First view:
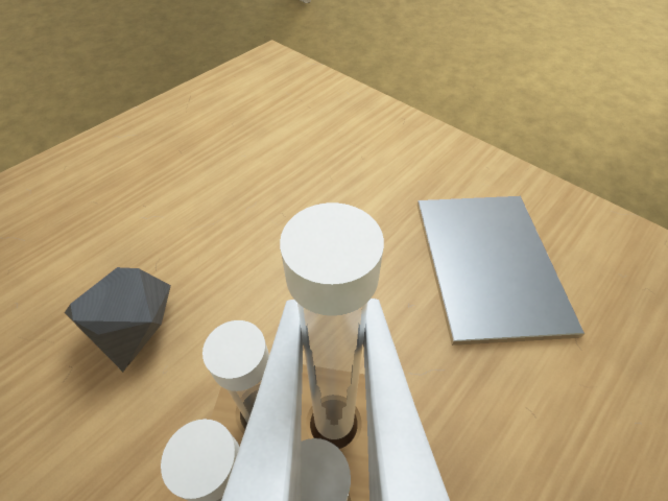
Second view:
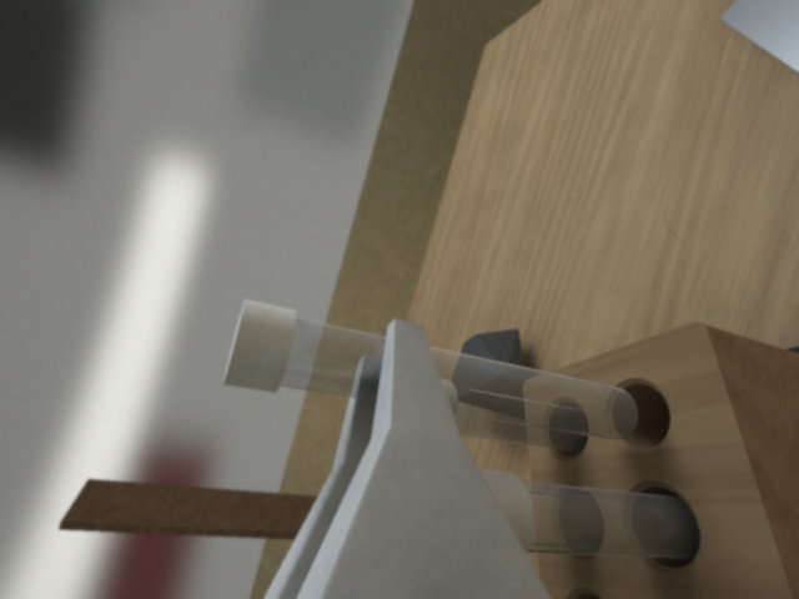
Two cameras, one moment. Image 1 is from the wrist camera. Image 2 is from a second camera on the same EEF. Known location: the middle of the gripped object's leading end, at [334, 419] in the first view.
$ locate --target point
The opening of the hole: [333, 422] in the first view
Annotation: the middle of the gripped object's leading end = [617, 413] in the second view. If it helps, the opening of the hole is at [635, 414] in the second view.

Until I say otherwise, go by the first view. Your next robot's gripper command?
It's lined up and straight, so guide it straight in.
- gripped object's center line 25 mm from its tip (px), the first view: [333, 396]
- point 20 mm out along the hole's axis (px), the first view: [333, 406]
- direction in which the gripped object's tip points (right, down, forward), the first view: [0.00, 0.61, 0.79]
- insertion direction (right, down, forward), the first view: [0.00, 0.61, 0.79]
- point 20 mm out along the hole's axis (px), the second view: [582, 404]
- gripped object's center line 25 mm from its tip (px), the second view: [546, 400]
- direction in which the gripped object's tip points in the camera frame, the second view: [0.91, 0.24, 0.33]
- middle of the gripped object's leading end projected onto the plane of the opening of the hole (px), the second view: [637, 417]
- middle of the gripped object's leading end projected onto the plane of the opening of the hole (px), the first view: [334, 425]
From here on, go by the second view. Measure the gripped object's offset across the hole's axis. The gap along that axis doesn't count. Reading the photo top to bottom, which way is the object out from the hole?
Toward the bottom
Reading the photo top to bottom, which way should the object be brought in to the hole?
Toward the top
